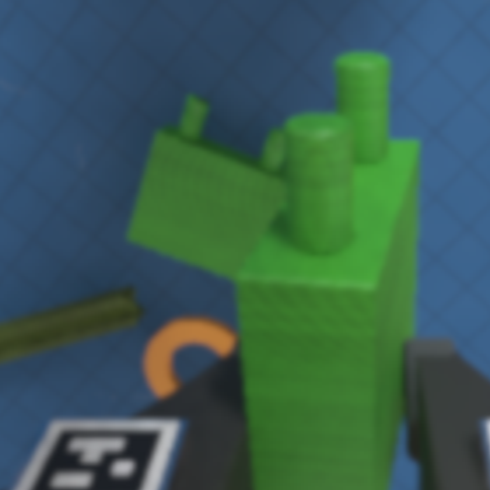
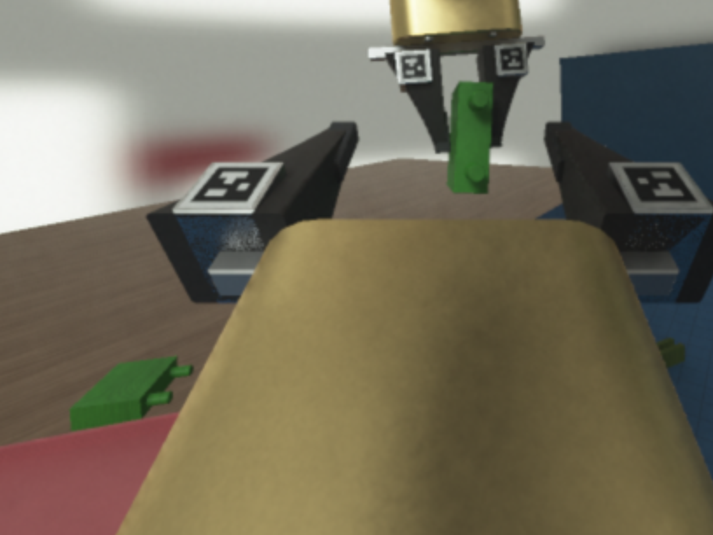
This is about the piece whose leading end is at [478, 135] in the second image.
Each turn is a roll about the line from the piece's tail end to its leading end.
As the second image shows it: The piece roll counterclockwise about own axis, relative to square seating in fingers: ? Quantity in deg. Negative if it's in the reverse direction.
-9
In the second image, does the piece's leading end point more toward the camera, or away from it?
toward
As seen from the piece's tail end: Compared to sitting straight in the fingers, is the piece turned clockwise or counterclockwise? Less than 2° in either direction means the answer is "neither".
counterclockwise
